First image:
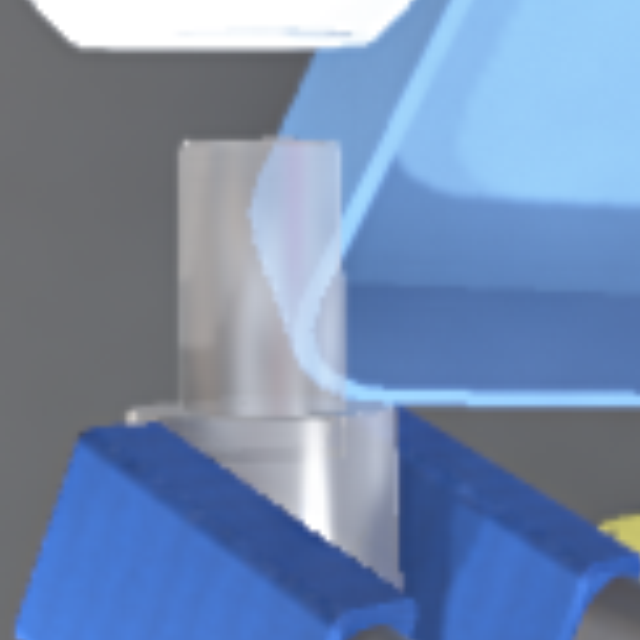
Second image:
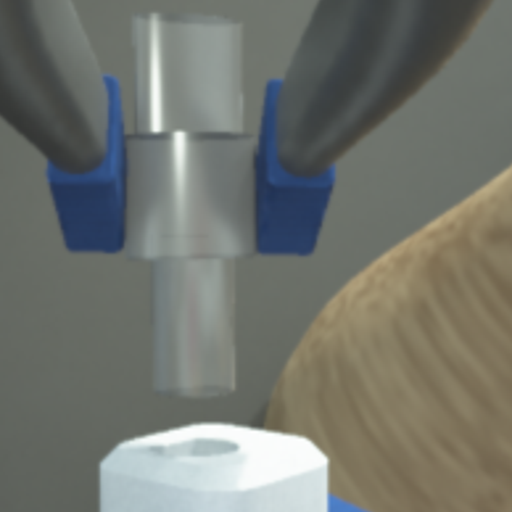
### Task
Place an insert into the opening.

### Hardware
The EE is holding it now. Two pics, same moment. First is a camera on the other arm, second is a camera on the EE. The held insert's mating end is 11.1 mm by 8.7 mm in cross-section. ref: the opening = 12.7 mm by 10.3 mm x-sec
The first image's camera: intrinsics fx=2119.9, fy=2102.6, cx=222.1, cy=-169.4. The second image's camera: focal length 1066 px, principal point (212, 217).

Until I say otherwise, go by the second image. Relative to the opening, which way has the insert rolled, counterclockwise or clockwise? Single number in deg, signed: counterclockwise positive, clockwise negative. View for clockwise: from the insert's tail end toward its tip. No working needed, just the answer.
-22
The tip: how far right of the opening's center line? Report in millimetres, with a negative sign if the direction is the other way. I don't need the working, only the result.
0
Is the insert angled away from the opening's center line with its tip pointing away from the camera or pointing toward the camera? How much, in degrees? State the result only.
0°
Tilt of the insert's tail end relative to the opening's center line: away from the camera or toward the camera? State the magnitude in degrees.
0°
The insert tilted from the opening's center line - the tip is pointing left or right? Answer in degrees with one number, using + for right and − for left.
+1
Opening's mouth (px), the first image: (261, 35)
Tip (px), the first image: (260, 141)
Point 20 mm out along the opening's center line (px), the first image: (262, 323)
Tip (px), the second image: (194, 390)
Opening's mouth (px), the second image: (193, 445)
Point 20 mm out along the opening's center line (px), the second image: (193, 299)
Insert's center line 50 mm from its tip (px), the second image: (188, 24)
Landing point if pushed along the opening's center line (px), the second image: (194, 445)
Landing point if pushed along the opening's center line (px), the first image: (260, 35)
